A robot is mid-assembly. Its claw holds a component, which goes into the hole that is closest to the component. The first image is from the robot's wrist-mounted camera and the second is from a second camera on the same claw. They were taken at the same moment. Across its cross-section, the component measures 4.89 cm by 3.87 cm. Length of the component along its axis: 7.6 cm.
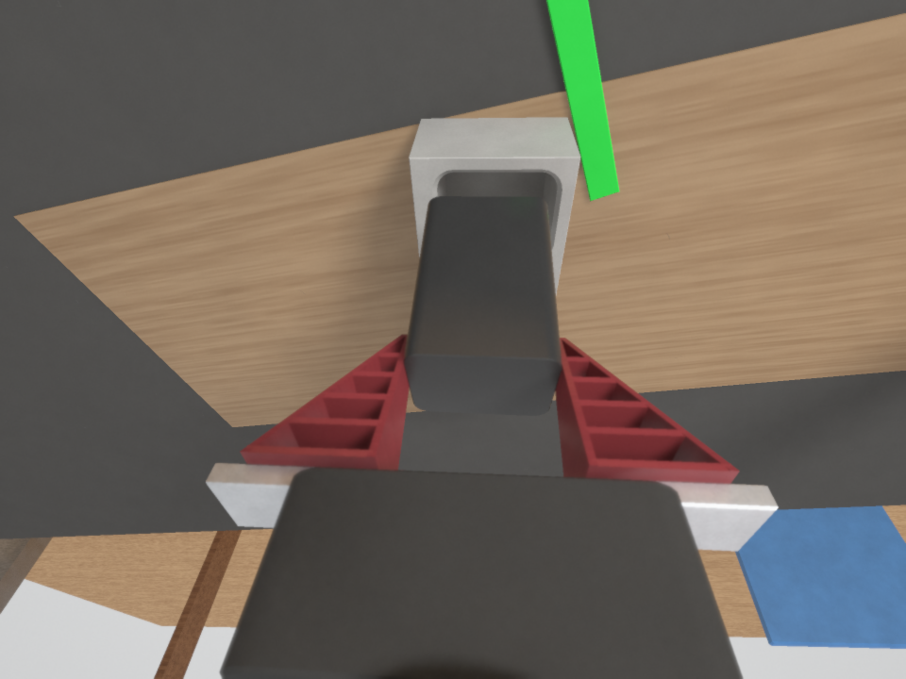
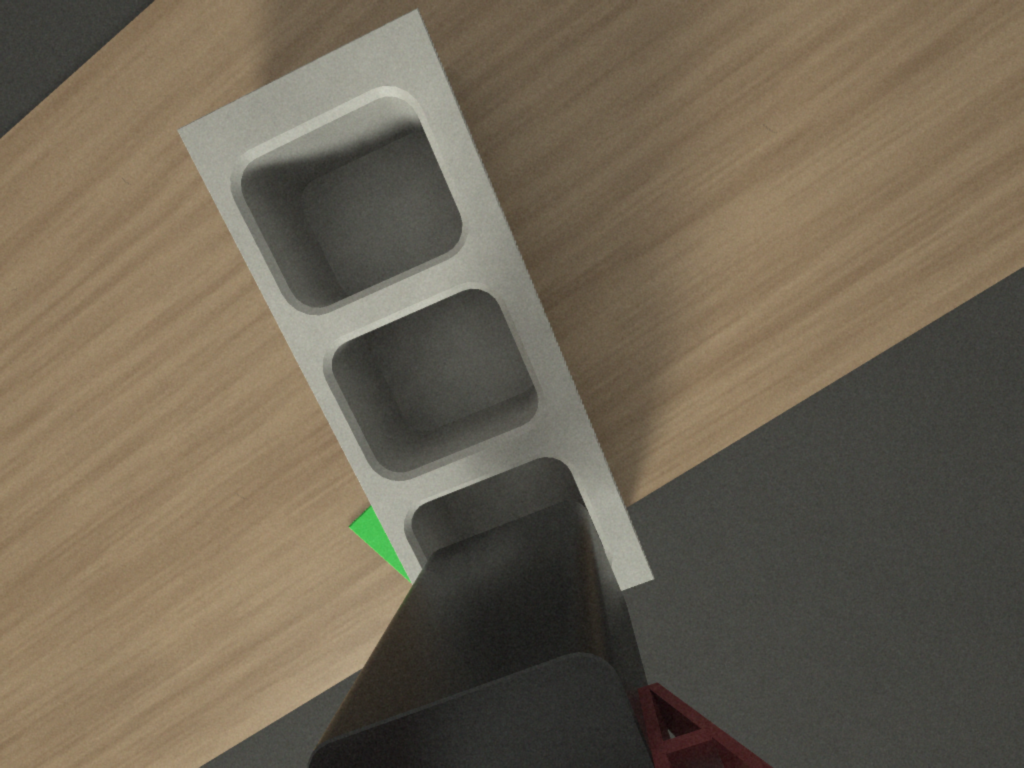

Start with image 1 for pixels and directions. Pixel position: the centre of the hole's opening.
(495, 219)
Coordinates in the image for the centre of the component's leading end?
(486, 233)
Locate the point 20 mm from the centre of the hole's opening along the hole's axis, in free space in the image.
(495, 242)
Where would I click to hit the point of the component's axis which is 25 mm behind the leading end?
(485, 275)
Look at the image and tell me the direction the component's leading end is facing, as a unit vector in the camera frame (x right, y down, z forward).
[0.07, -0.82, 0.57]
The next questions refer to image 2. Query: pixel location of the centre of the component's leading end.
(526, 588)
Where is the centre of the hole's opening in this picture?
(508, 543)
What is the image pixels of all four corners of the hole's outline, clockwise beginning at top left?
(401, 514), (561, 451), (614, 572), (459, 628)
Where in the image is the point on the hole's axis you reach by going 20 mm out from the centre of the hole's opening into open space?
(506, 579)
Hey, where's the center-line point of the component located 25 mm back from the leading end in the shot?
(520, 634)
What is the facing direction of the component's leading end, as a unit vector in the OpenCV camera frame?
[0.08, -0.07, 0.99]
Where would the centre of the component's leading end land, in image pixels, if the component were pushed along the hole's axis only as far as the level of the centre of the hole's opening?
(526, 551)
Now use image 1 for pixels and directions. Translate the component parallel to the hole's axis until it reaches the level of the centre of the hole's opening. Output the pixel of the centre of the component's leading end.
(486, 210)
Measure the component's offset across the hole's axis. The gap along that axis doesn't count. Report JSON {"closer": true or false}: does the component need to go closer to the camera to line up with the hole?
{"closer": false}
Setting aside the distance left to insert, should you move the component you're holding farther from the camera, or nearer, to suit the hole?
Farther
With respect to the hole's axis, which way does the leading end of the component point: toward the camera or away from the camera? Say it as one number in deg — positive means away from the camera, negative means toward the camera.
-9
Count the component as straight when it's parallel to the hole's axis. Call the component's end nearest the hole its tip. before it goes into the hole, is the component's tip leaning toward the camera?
yes
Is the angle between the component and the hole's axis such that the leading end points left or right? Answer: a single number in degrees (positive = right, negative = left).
1
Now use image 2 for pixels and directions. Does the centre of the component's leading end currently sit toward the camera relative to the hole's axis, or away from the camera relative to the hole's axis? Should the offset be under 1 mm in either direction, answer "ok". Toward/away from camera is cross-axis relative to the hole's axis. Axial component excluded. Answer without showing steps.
away
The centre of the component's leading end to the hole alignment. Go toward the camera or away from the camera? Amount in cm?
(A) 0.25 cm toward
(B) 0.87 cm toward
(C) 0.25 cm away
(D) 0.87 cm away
A
